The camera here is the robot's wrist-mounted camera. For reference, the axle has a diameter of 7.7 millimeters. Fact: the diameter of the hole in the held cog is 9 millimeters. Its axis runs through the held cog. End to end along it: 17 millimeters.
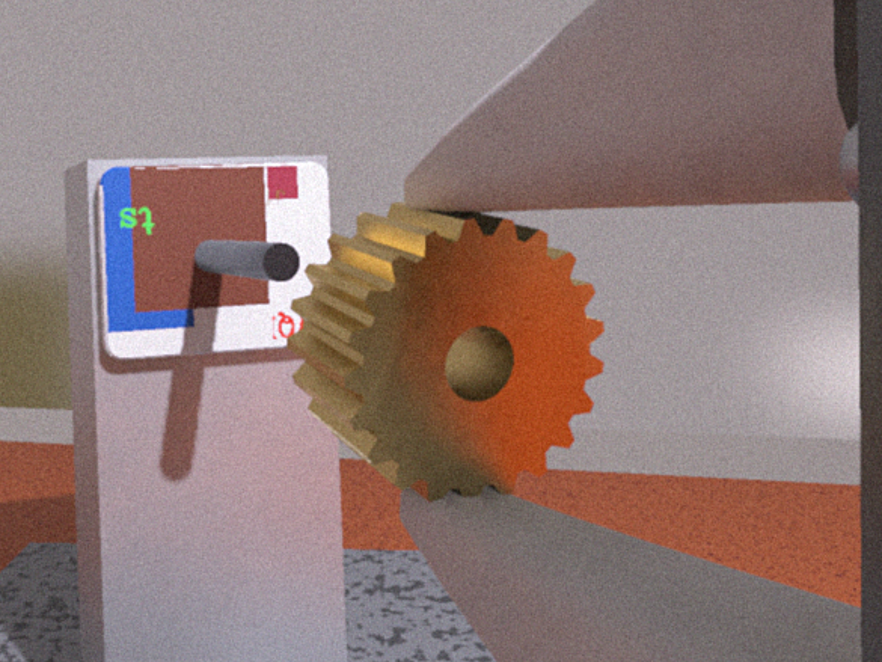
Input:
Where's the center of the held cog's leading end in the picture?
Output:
(406, 328)
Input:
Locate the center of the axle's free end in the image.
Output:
(281, 262)
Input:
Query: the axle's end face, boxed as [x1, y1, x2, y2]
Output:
[263, 242, 300, 282]
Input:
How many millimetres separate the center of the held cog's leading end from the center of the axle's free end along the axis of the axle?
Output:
57.4 mm
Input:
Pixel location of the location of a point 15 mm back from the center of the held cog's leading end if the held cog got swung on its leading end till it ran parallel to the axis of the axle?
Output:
(468, 340)
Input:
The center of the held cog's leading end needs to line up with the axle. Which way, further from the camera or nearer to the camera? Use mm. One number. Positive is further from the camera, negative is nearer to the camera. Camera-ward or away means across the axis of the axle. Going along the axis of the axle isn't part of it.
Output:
+3.2
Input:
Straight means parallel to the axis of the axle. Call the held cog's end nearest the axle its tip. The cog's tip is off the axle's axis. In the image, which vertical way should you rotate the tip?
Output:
Down
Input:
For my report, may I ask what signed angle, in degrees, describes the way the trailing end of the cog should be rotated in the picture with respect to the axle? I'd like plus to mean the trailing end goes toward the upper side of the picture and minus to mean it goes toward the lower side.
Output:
+8°
